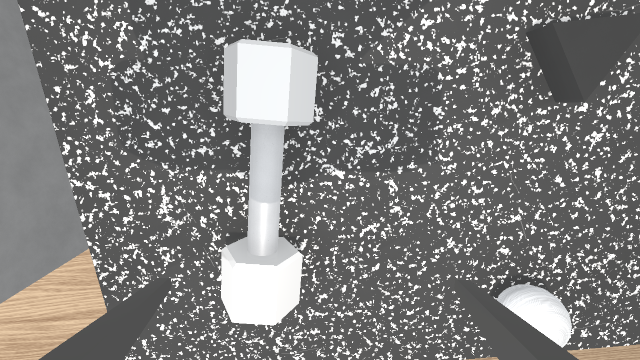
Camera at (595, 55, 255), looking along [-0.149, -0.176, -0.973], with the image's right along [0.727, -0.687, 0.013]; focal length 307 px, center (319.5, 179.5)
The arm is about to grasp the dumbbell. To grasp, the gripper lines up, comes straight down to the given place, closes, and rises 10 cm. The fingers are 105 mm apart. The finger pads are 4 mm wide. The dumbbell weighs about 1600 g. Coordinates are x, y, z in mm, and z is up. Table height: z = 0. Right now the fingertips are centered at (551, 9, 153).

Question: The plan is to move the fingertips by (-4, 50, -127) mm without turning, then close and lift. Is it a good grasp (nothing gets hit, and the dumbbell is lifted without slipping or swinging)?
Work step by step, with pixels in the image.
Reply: Open fingertips: (194, 146) and (335, 148)
Their height above the table: 26 mm
Way in: clear.
The fingers overlap it by 14 mm from their tips.
Width at the pads: 24 mm
Once gripped, the pads press on it head-on.
Weight: about 1600 g
Center of mass: (265, 188), 31 mm horizontally from the middle of where it's gripped
That's more twist than the pads can resist.
Answer: No
